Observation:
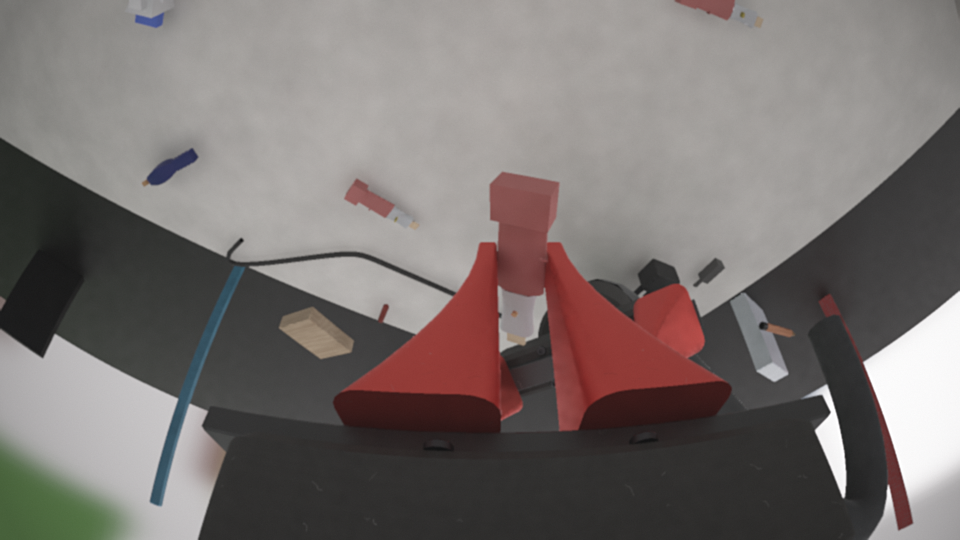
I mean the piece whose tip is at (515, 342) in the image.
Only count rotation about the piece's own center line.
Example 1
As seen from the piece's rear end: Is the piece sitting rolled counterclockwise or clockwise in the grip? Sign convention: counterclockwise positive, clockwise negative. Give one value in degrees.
-23

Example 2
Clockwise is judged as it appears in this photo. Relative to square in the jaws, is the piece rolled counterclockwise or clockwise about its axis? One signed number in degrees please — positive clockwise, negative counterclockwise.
23
